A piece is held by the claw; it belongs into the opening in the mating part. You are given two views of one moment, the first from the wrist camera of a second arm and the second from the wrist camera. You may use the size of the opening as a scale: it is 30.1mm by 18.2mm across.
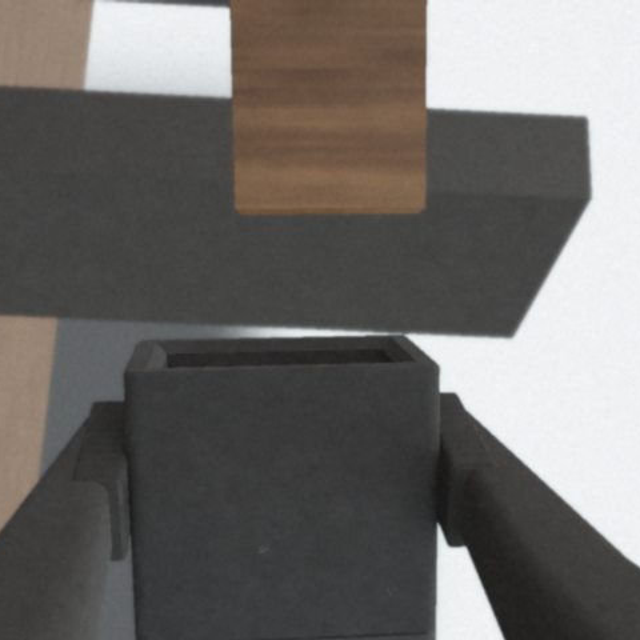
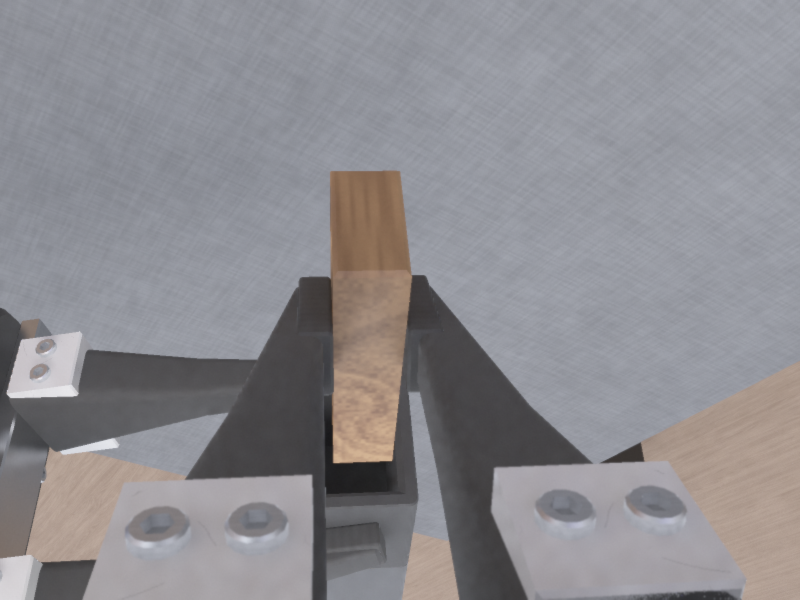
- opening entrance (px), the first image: (278, 351)
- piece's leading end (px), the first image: (326, 212)
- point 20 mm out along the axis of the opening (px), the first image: (276, 196)
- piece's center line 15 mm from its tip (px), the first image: (325, 92)
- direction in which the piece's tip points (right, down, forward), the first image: [0.01, 0.98, 0.20]
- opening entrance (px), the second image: (355, 430)
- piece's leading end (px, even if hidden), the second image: (360, 413)
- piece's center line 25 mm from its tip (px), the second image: (363, 342)
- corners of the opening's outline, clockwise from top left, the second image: (315, 378), (389, 375), (398, 488), (316, 491)
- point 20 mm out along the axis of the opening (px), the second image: (356, 382)
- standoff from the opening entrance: 18 mm
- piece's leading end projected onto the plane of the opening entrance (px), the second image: (358, 455)
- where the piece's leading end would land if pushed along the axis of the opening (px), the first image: (327, 349)

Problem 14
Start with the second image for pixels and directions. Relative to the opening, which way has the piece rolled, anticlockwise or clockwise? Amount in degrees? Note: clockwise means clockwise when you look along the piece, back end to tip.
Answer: 0 degrees

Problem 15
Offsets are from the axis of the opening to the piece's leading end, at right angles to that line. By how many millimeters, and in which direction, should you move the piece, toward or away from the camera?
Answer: 6 mm away from the camera

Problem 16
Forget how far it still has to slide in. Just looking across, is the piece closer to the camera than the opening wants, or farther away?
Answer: closer

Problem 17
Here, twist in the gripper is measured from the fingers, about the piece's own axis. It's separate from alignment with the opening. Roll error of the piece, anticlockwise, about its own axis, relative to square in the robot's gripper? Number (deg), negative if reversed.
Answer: 0

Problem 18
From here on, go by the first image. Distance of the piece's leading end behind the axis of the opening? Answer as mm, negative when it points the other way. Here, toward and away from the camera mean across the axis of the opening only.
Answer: 1

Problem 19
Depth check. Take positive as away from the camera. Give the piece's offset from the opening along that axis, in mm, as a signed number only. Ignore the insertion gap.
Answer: +1
